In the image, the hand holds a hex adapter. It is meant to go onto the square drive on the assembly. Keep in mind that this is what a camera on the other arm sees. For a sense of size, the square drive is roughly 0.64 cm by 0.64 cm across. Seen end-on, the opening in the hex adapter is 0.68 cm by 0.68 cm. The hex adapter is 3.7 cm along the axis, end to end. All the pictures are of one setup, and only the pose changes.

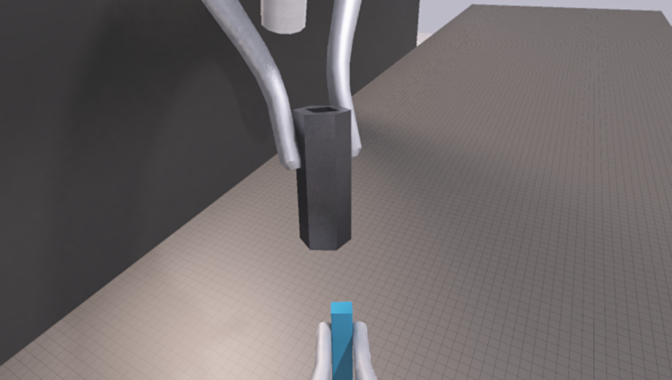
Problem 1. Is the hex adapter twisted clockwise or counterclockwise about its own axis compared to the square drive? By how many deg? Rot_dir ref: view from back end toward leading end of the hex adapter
Counterclockwise, 26 degrees

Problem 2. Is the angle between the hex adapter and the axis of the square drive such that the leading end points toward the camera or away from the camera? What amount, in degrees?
Away, 7 degrees

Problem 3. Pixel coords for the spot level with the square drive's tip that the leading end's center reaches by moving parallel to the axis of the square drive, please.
[326, 306]

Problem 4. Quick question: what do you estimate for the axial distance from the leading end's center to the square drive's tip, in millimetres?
21.5 mm

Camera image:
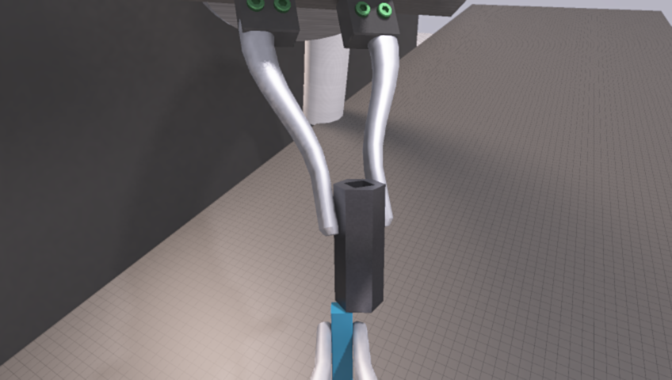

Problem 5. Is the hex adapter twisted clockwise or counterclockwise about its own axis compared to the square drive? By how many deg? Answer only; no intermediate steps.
Counterclockwise, 26 degrees

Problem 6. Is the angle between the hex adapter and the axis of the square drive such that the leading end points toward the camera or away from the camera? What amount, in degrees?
0 degrees

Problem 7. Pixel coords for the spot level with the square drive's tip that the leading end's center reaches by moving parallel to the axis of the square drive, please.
[358, 301]

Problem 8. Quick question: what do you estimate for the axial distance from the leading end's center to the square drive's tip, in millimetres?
0.2 mm

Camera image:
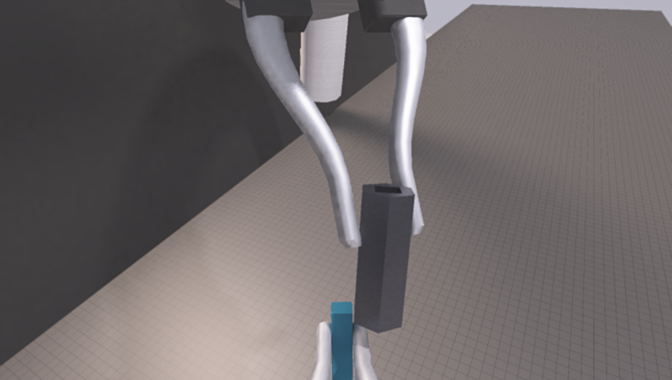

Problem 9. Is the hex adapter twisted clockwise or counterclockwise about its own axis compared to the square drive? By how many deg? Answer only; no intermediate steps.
Clockwise, 4 degrees

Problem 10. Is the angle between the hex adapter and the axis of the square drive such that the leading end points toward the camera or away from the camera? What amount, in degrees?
0 degrees

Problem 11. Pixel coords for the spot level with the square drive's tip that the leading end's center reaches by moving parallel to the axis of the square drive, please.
[376, 321]

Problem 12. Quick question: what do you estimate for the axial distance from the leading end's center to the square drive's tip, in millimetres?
1.2 mm

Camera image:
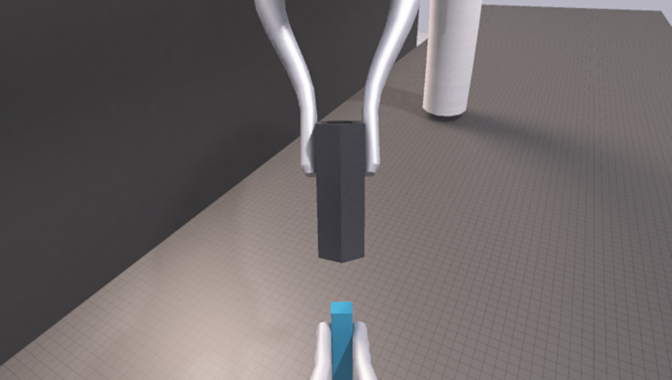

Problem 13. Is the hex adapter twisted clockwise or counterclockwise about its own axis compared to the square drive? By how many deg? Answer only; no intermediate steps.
0 degrees

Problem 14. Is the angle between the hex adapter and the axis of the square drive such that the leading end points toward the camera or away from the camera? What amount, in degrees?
0 degrees

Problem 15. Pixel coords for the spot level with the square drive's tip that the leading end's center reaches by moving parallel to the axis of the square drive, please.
[341, 307]

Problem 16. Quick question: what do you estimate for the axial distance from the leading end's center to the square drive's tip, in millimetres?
17.7 mm

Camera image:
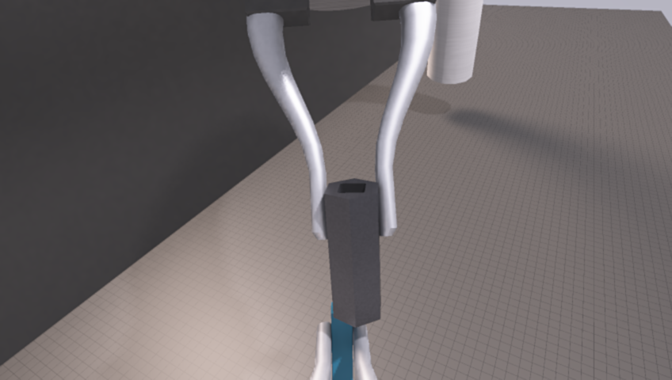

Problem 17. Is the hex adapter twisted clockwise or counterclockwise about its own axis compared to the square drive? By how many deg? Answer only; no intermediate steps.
Clockwise, 8 degrees

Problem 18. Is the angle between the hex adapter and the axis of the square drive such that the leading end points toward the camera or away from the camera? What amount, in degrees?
Away, 6 degrees

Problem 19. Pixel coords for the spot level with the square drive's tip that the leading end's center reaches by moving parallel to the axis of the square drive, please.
[357, 318]

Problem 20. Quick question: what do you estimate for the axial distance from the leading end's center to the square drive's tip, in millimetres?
2.5 mm

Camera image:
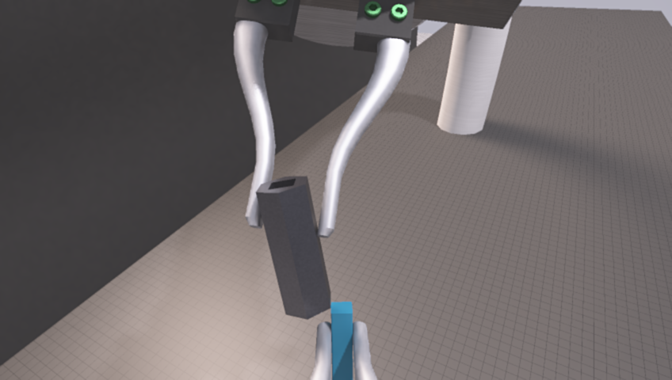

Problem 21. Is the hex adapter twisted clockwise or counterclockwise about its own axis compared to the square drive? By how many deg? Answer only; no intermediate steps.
0 degrees

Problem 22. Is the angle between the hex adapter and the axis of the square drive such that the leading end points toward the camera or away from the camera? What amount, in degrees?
Away, 3 degrees

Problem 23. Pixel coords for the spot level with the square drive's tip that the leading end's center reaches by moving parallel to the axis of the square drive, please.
[309, 313]

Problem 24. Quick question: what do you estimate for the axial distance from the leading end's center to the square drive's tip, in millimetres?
2.8 mm

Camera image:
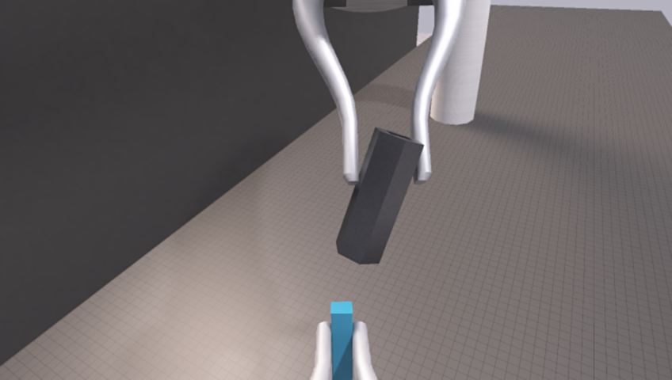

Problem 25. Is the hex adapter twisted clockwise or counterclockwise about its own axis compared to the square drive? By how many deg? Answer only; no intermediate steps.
Counterclockwise, 4 degrees

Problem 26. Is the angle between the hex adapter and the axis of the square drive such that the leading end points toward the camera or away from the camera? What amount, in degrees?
Away, 1 degree

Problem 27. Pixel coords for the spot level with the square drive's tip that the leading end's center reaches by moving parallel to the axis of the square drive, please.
[356, 299]

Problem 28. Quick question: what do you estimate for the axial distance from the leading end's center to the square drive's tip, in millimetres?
15.5 mm

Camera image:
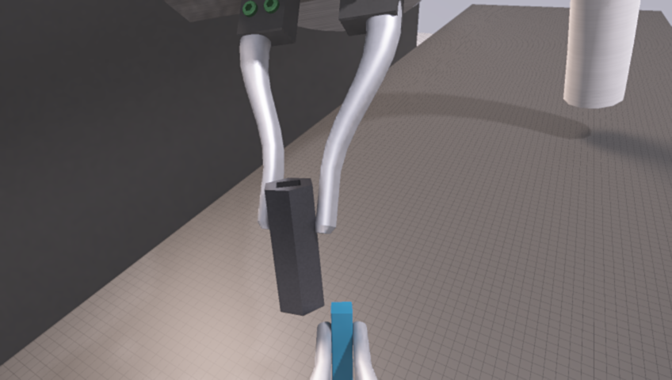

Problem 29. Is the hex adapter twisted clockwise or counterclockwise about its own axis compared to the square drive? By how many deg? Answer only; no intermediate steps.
Counterclockwise, 7 degrees

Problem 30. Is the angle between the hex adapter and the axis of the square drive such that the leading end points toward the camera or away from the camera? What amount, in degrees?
Away, 1 degree

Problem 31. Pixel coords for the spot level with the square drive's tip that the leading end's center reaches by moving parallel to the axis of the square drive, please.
[302, 306]

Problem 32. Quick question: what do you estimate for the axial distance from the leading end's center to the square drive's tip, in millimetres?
1.3 mm
